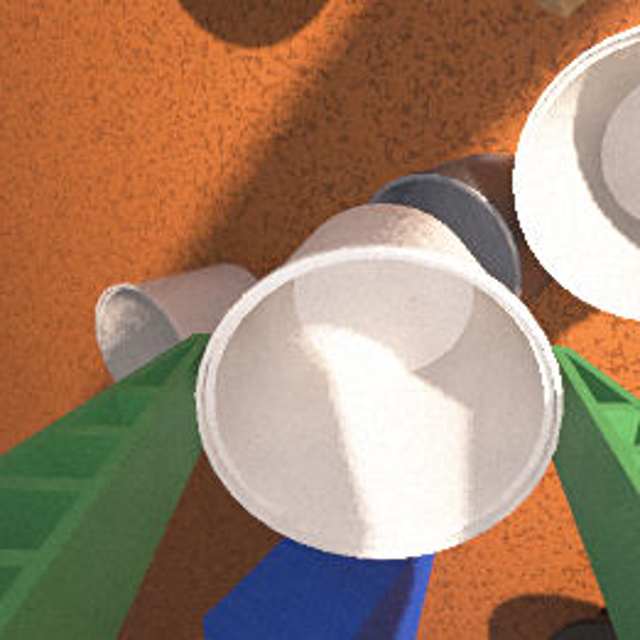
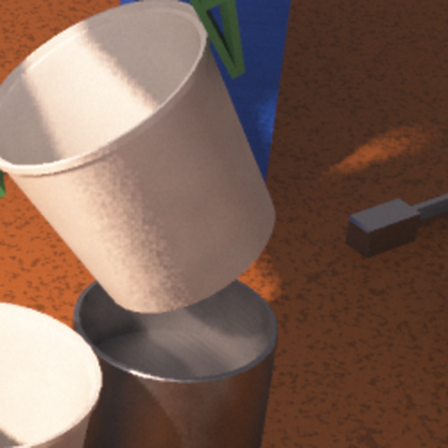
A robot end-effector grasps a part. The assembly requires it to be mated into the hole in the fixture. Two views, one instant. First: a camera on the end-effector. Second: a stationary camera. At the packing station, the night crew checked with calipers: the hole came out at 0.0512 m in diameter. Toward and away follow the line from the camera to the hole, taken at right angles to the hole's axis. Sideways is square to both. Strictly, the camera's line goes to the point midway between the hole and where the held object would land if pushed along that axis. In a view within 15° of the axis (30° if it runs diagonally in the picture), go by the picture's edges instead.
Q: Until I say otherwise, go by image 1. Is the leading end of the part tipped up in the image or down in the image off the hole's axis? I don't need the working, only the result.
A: Up
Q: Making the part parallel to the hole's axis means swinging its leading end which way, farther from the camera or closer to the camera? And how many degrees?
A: Closer, 25 degrees
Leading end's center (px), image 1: (383, 295)
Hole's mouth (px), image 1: (429, 269)
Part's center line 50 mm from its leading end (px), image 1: (379, 403)
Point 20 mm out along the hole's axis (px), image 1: (393, 291)
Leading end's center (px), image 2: (188, 245)
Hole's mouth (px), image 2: (175, 318)
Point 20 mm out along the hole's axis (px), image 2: (182, 255)
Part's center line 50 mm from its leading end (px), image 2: (100, 98)
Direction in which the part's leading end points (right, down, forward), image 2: [0.48, 0.69, 0.55]
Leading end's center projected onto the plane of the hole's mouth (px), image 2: (180, 317)
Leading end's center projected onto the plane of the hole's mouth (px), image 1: (424, 270)
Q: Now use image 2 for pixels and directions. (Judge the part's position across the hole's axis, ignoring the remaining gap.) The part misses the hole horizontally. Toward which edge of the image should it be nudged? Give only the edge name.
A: left
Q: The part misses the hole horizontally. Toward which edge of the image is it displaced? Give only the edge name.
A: right
